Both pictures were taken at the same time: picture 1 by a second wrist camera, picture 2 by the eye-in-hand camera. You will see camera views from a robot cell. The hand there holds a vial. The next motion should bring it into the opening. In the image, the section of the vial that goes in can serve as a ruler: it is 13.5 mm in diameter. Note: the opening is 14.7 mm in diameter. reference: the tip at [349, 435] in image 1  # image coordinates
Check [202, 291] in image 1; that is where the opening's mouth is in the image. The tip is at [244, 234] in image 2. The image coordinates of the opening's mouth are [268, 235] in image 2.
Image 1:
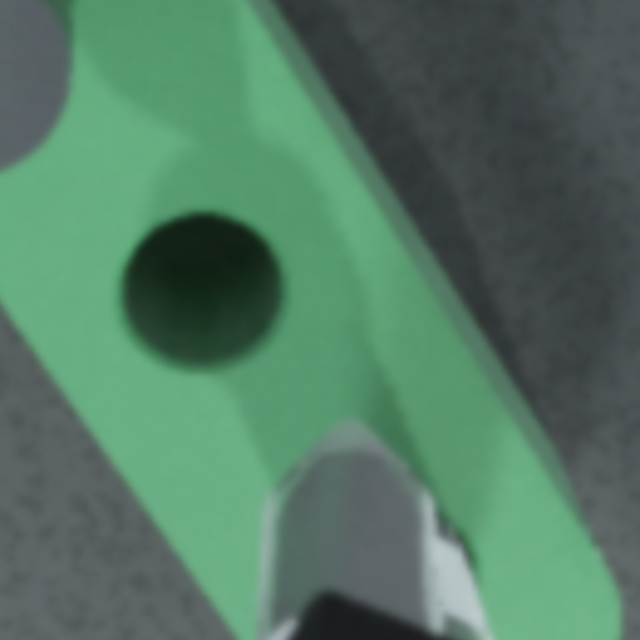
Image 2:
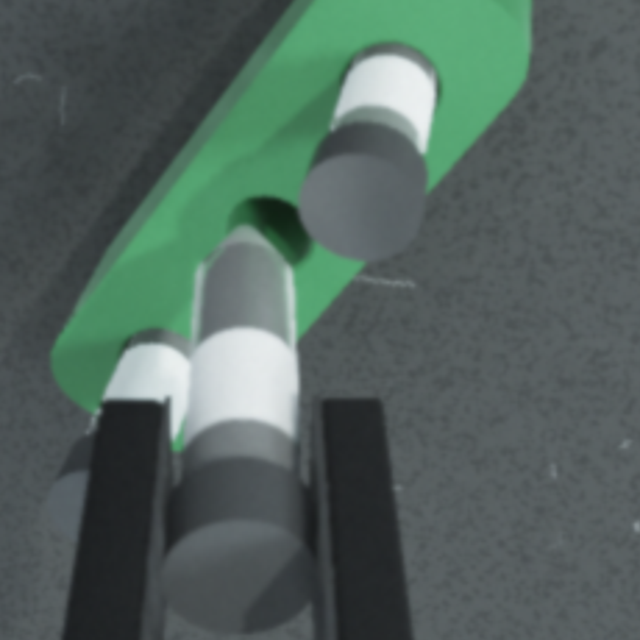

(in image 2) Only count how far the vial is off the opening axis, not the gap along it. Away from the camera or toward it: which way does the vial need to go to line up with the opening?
away
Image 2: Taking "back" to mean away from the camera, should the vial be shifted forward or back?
back
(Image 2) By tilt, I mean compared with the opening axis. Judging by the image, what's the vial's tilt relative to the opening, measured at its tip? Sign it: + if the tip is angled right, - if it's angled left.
-11°
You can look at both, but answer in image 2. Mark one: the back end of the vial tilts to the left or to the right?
right
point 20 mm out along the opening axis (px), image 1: [210, 374]
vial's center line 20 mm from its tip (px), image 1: [348, 584]
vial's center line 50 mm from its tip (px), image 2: [241, 482]
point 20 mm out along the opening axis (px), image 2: [242, 307]
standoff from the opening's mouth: 19.7 mm
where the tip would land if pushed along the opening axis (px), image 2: [270, 167]
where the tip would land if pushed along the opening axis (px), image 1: [329, 349]
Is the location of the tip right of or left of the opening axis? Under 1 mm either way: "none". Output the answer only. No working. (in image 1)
right
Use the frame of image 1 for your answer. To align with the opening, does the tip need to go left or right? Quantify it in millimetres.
left, 10.5 mm
